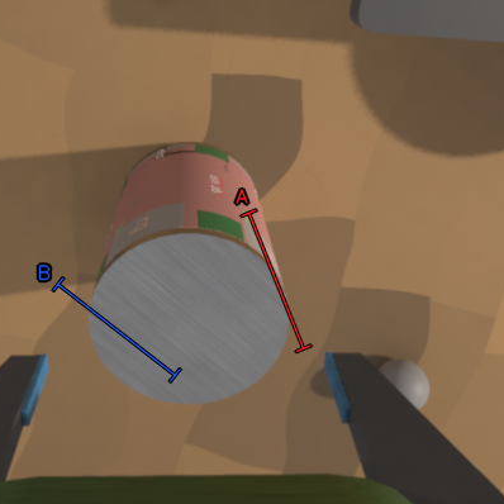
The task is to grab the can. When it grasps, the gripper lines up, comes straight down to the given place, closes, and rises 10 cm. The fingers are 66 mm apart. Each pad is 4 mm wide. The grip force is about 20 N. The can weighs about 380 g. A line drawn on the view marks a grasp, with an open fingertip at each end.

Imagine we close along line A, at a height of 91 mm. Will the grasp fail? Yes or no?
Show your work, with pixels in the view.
Open fingertips: (248, 213) and (303, 348)
Way in: clear.
The fingers overlap it by 19 mm from their tips.
They meet a corner or a slope.
That's too steep for friction to hold.
Answer: Yes
